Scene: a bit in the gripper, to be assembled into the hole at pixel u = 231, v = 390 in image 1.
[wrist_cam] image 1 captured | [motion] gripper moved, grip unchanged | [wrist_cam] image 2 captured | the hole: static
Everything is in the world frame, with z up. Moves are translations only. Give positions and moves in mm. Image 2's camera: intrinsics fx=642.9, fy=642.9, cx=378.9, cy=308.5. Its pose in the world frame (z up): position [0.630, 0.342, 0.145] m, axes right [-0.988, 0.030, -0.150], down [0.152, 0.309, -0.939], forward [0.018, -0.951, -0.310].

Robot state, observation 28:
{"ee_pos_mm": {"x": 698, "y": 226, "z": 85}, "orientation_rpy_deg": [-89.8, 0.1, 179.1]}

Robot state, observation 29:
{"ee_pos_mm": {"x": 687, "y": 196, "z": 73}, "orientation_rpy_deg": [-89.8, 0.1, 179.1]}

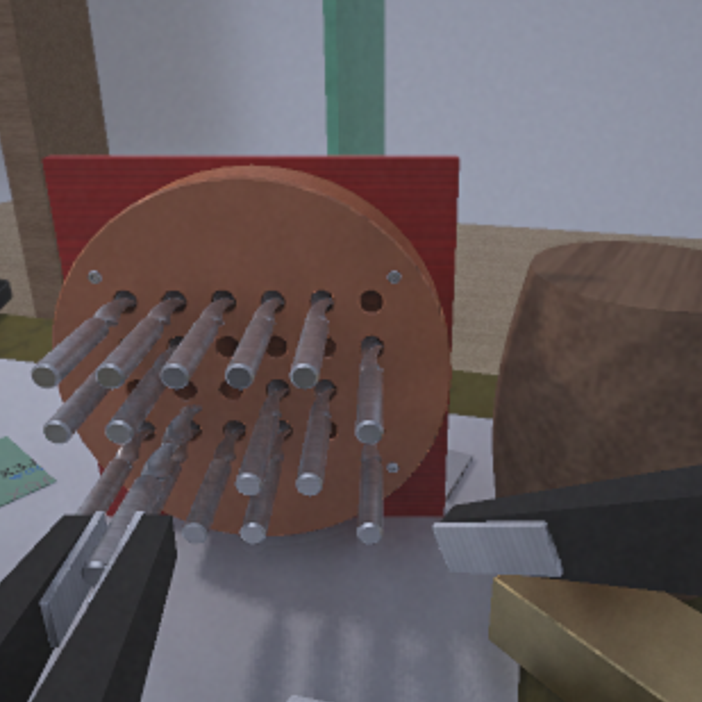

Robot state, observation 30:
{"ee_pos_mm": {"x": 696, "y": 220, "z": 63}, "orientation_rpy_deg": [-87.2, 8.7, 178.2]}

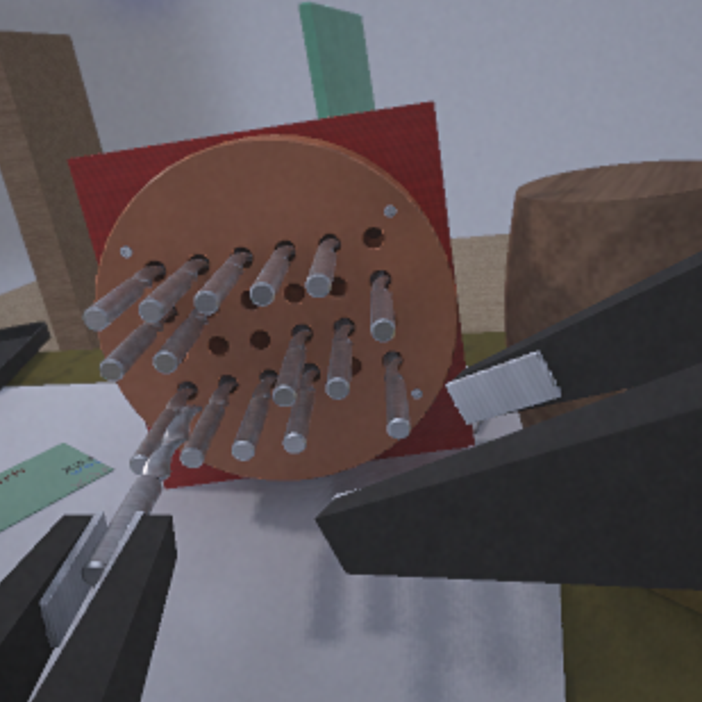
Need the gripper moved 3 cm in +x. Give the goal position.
{"x": 726, "y": 220, "z": 63}
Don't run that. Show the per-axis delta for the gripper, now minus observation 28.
{"x": -2, "y": -6, "z": -22}
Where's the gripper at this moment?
{"x": 696, "y": 220, "z": 63}
